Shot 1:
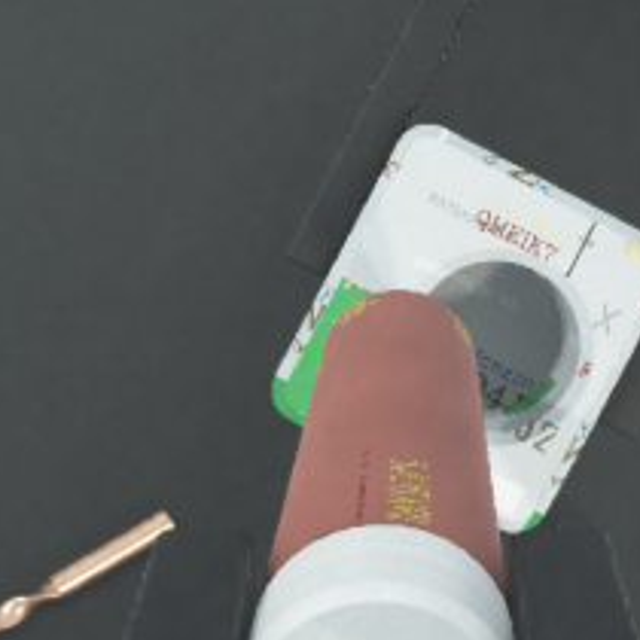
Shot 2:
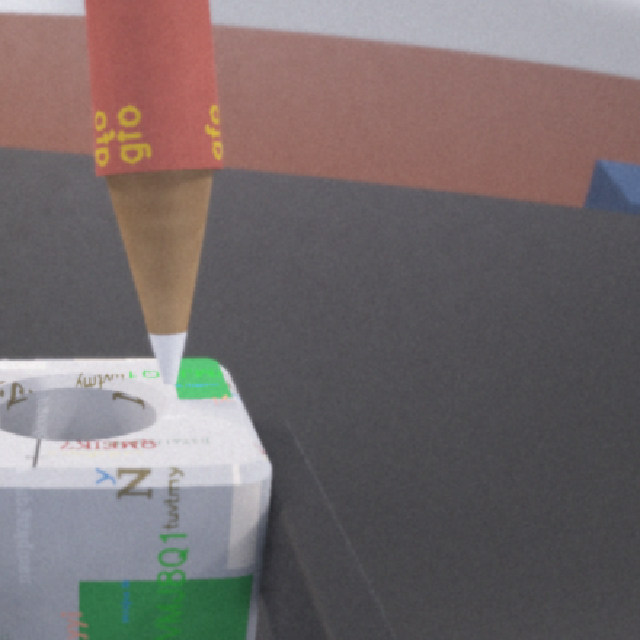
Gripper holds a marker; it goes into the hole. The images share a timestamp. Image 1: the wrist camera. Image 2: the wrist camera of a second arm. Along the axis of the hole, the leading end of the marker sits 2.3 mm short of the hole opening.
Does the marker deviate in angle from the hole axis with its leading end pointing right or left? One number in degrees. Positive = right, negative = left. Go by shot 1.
1

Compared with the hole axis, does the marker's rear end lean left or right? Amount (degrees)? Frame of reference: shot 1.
1° left

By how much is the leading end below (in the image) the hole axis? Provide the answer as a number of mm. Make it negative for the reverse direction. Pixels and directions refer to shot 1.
-4.9

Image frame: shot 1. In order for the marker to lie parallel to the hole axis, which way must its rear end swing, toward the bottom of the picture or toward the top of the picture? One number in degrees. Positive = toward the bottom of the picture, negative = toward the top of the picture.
-7

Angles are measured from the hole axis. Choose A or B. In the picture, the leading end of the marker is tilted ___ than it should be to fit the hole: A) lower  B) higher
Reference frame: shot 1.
B
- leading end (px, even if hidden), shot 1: (401, 313)
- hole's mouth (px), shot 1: (496, 347)
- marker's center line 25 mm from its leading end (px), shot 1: (399, 354)
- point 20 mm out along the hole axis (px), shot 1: (506, 361)
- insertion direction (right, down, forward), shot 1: [0.09, 0.06, 0.99]
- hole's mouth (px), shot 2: (74, 403)
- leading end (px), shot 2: (169, 383)
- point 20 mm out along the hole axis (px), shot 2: (72, 267)
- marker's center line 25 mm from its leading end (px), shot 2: (161, 210)
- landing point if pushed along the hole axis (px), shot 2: (169, 398)
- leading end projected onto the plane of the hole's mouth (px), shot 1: (401, 312)
